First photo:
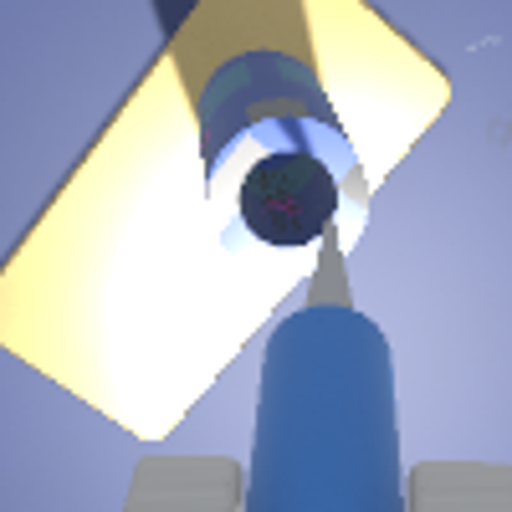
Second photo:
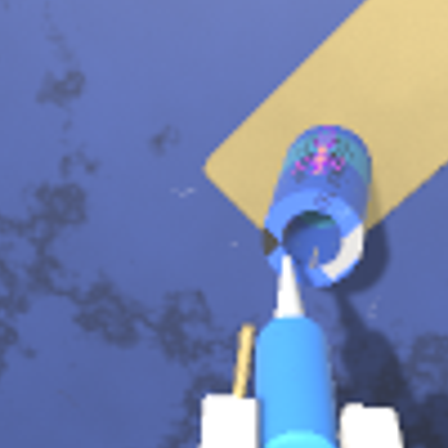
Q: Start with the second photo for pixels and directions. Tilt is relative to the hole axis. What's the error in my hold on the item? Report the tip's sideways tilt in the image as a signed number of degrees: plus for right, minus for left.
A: -6.9°
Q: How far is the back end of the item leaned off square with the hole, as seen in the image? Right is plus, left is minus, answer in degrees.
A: 6.9°
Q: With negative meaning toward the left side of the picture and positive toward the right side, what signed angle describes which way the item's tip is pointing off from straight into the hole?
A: -6.9°
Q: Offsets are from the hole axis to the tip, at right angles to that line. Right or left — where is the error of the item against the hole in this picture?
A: Left
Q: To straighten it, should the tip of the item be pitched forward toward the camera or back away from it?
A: The tip should be pitched forward toward the camera.
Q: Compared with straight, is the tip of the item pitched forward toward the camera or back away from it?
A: The tip is pitched back away from the camera.
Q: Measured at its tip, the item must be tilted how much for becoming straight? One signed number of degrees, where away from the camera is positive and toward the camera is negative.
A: -2.7°
